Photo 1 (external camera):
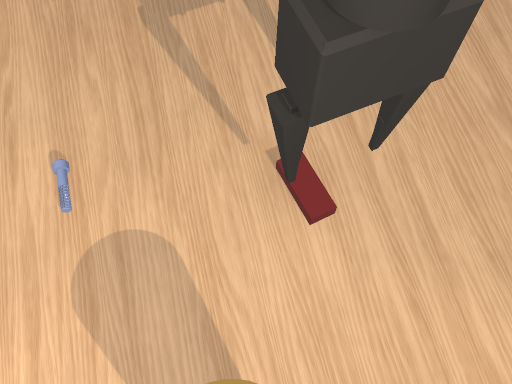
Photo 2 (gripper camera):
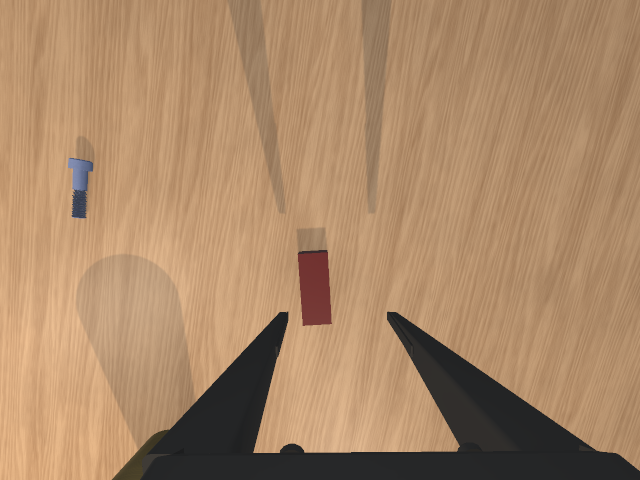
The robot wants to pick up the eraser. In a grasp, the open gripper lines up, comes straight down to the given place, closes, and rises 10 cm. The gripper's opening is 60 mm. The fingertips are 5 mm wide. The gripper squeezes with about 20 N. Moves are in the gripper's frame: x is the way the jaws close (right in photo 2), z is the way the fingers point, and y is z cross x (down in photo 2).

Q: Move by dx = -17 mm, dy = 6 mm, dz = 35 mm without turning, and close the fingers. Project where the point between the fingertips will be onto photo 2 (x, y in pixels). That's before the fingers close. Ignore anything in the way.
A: (311, 302)

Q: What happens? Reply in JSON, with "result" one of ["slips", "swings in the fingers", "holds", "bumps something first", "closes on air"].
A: {"result": "holds"}

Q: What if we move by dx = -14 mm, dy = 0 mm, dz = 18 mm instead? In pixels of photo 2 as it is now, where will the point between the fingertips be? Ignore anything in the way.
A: (314, 304)

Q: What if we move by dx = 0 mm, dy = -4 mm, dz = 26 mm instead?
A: (334, 294)

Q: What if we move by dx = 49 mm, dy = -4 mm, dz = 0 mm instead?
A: (418, 308)

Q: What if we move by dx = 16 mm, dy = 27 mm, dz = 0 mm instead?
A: (363, 357)

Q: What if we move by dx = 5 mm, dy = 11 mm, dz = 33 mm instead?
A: (340, 309)
